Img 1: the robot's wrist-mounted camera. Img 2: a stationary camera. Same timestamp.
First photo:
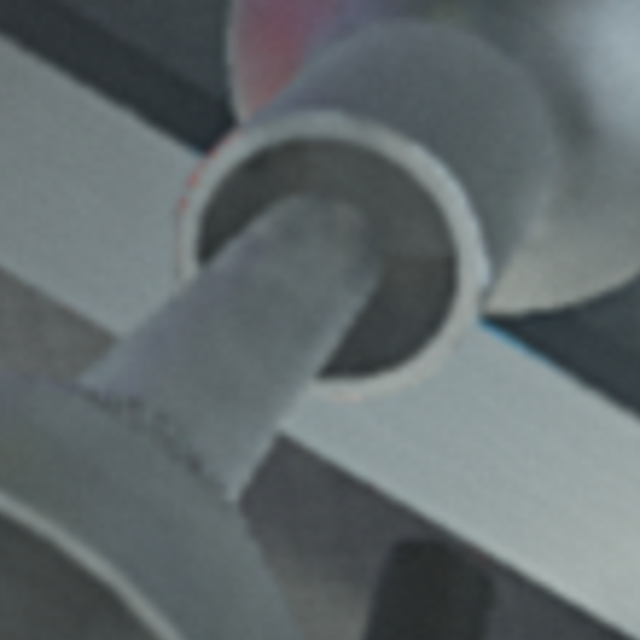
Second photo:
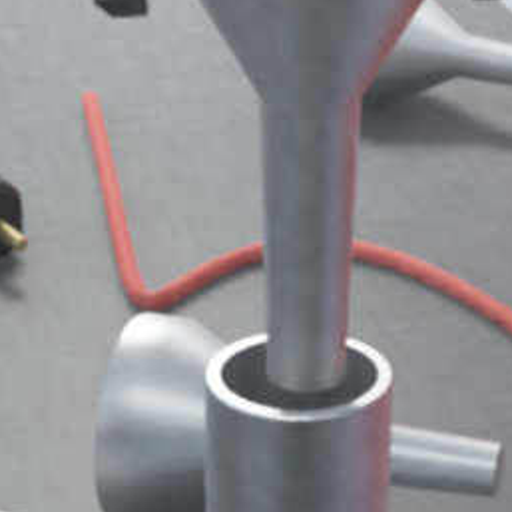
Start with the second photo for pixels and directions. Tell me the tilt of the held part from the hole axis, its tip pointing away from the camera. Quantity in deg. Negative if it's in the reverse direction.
0
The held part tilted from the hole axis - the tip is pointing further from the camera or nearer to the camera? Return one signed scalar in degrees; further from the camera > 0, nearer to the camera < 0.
0
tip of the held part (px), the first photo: (316, 254)
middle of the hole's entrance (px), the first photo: (328, 261)
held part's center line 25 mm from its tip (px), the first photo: (219, 367)
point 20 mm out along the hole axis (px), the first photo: (253, 350)
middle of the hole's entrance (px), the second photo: (299, 372)
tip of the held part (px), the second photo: (306, 373)
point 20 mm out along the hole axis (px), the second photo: (300, 253)
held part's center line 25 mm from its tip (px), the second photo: (308, 223)
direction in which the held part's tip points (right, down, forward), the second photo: [-0.04, 0.92, 0.40]
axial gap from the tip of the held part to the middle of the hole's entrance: 0.2 mm
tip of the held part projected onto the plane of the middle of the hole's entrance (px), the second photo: (306, 374)
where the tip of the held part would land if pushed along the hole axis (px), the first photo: (317, 253)
